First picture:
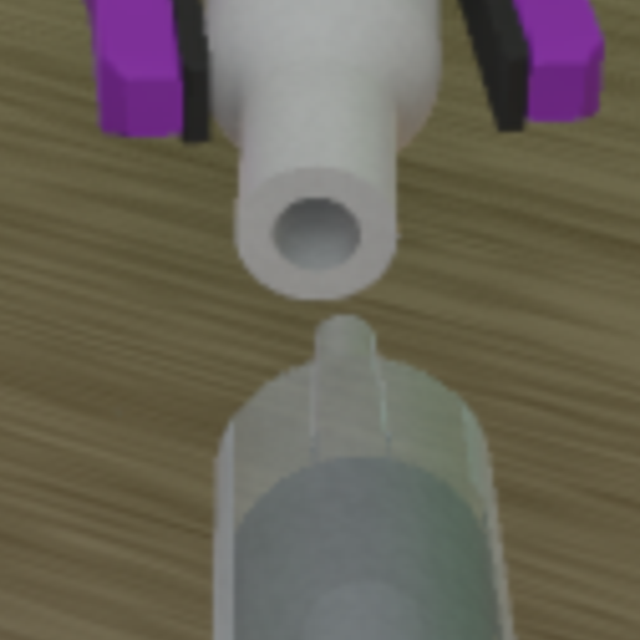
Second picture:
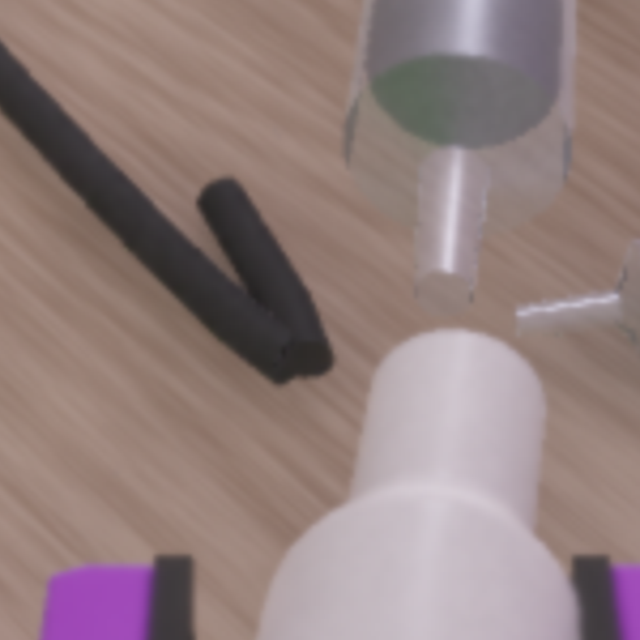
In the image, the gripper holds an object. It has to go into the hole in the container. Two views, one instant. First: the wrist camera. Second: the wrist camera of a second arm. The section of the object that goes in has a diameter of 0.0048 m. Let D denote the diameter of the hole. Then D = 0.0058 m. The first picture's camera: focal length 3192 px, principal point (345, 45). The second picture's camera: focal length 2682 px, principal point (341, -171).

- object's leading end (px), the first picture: (344, 341)
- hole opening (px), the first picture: (316, 234)
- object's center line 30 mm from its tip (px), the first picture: (362, 619)
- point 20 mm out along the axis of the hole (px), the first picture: (311, 421)
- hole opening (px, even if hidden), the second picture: (457, 404)
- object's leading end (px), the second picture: (443, 294)
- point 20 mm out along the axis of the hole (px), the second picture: (483, 227)
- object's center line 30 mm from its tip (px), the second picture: (467, 31)
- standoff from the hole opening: 12 mm
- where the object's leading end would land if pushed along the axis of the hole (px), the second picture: (425, 402)
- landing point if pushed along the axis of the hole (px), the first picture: (346, 235)
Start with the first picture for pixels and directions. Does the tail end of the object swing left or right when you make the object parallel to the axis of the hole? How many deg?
left, 2°
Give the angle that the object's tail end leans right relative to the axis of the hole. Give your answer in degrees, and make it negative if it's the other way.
2
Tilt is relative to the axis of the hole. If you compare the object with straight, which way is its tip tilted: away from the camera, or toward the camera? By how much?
Away from the camera, 6 degrees
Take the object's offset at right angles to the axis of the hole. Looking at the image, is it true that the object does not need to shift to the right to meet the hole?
Yes
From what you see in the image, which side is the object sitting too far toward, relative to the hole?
The right
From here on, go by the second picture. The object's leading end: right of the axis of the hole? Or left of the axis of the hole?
left
